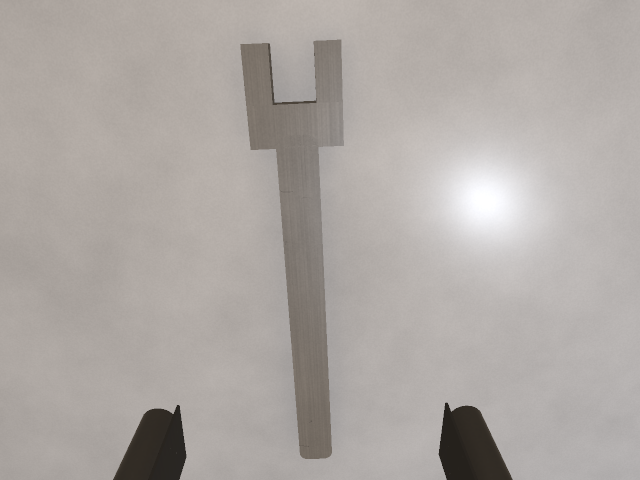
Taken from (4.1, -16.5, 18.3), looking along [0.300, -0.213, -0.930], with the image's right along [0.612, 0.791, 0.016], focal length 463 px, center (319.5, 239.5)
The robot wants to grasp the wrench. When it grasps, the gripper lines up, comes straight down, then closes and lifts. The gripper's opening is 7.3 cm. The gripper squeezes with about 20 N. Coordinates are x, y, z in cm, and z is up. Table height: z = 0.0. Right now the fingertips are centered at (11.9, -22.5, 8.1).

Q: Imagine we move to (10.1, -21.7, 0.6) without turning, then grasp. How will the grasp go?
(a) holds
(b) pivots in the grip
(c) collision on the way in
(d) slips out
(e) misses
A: a

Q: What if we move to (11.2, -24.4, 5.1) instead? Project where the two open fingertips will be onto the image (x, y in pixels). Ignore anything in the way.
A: (151, 382) and (362, 380)

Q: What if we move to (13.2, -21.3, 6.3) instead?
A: (252, 396) and (479, 394)

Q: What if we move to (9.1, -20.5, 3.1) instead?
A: (206, 251) and (411, 250)

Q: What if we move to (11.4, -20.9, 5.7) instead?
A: (229, 339) and (456, 338)

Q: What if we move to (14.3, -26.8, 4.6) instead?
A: (168, 456) and (357, 454)

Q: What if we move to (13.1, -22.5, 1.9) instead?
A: (243, 337) and (419, 336)
